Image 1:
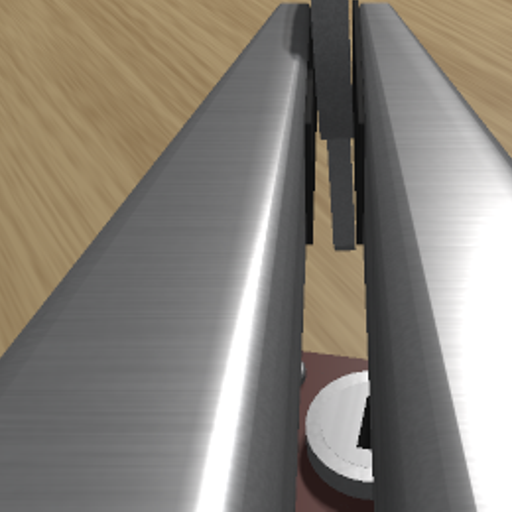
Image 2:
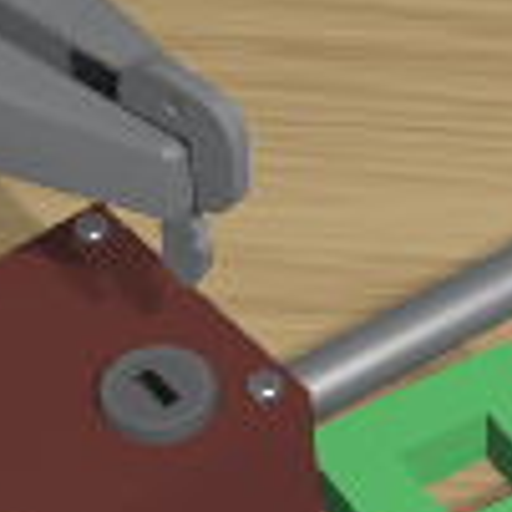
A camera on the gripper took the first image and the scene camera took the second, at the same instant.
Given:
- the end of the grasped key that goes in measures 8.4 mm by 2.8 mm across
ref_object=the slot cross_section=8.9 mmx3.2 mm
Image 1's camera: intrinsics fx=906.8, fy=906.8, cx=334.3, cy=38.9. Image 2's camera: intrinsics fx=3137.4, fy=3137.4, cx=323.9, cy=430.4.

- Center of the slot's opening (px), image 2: [157, 387]
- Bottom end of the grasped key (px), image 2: [189, 281]
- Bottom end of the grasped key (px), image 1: [345, 244]

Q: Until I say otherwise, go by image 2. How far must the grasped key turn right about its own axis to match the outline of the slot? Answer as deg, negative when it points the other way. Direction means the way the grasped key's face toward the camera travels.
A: -11.2
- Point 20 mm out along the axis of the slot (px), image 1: [373, 309]
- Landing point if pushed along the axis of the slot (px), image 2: [200, 392]
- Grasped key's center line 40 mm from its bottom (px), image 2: [181, 85]
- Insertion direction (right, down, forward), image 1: [0.02, 0.90, 0.43]
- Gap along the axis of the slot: 25.4 mm
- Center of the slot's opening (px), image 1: [373, 422]

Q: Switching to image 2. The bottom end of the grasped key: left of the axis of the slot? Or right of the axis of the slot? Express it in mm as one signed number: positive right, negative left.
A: 6.7

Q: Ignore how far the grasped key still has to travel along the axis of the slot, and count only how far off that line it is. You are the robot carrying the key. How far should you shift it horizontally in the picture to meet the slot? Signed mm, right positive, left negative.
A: -6.7 mm
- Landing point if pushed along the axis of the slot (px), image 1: [348, 388]

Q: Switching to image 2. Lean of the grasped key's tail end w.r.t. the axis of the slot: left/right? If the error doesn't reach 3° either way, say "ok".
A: ok
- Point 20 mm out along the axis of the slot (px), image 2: [147, 300]

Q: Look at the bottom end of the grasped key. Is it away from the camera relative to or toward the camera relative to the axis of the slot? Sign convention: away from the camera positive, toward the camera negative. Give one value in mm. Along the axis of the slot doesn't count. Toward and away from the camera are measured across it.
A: -2.1

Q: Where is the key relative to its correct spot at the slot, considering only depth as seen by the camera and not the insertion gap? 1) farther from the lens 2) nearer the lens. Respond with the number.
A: 2
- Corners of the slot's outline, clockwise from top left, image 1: [367, 395], [389, 399], [380, 451], [356, 447]

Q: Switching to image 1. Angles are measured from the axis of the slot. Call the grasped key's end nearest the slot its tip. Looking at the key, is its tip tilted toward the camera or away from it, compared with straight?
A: toward

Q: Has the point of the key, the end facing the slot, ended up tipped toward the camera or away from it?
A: Toward the camera

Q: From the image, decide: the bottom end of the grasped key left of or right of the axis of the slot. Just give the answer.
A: Left
